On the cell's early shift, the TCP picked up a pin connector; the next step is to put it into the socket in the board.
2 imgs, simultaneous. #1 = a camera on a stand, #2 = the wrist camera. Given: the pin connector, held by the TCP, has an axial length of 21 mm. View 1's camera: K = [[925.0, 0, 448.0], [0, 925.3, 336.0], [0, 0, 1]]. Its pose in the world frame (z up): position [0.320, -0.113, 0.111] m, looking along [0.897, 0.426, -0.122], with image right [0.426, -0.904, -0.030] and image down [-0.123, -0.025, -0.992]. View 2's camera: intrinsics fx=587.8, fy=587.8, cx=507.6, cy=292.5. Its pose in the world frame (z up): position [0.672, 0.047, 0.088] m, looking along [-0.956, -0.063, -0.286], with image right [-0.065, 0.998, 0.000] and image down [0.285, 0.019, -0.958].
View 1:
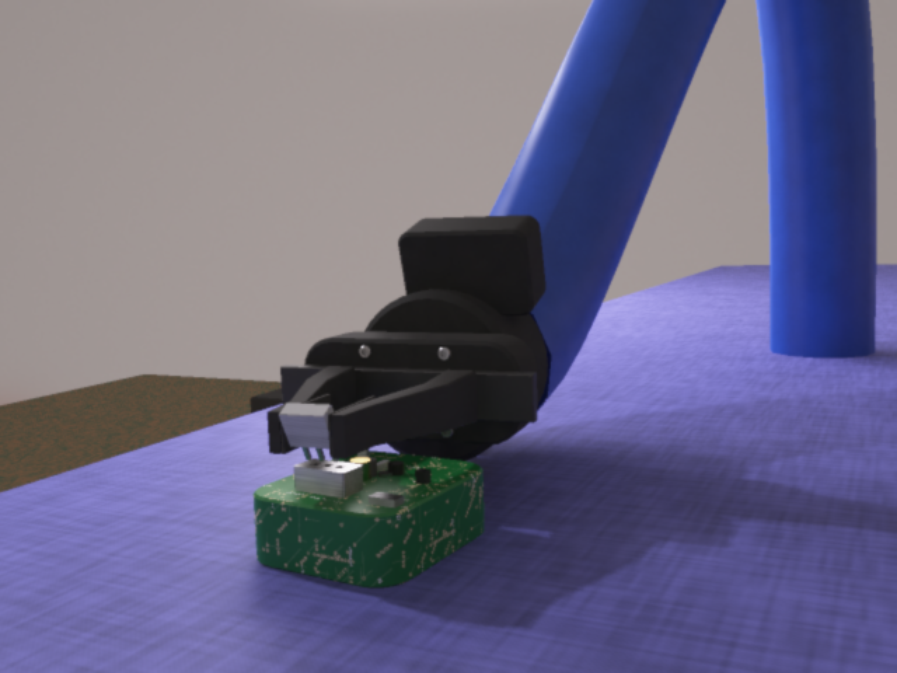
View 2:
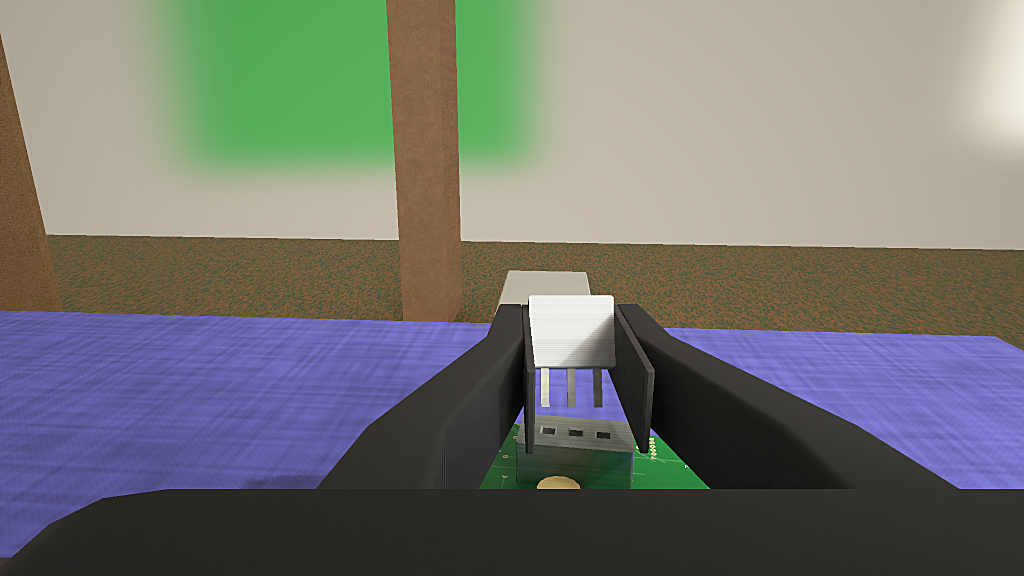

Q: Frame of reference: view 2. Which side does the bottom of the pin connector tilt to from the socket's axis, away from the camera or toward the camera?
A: Toward
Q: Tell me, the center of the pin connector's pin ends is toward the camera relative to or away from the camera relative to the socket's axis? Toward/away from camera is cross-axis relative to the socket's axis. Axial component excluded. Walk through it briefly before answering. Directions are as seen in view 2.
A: View 2: bottom at x=571, y=407, socket at x=575, y=432
View 1: bottom at x=322, y=459, socket at x=327, y=465
Let g be the gap along the axis, d the offset away from view 2's camera, and s the offset to the right in view 2
s ≈ -1.0 mm
In view 2 it looks 4.6 mm out along the axis: 0.87 g + 0.5 d = 4.6
In view 1 it looks 2.0 mm out along the axis: 0.97 g - 0.2 d + 0.15 s = 2.0
Solving: g = 3.0 mm, d = 3.9 mm
Answer: Away
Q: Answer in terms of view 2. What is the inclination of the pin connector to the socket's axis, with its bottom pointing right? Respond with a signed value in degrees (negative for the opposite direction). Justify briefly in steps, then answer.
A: Bottom at x=571, y=407
20 mm back along its center line: x=569, y=304
If it were straight, that would be at x=574, y=307
The difference has a component of 5.9 px left
At about 5.3 px/mm, that's 5.9 / 5.3 = 1.1 mm
Its back end leans asin(1.1 / 20) = 3° that way, so its bottom points right
Answer: +3
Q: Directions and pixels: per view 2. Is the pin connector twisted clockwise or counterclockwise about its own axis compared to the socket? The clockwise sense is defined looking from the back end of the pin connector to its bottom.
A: Counterclockwise
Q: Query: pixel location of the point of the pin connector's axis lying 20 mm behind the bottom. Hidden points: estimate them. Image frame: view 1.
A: x=305, y=412
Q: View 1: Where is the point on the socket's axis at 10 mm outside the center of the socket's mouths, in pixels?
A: x=326, y=436
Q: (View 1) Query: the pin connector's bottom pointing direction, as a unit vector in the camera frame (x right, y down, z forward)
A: [0.20, 0.82, 0.53]
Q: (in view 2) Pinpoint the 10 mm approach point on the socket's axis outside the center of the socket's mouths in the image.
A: x=577, y=382
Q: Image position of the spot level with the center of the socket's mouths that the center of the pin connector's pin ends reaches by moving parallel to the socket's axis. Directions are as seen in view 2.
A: x=571, y=421
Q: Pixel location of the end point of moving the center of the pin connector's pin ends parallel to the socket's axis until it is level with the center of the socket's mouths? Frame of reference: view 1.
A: x=323, y=468
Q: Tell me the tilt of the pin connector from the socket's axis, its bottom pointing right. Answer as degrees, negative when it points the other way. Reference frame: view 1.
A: +13
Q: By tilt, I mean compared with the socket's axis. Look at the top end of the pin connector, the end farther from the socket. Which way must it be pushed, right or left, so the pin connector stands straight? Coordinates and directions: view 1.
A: Right
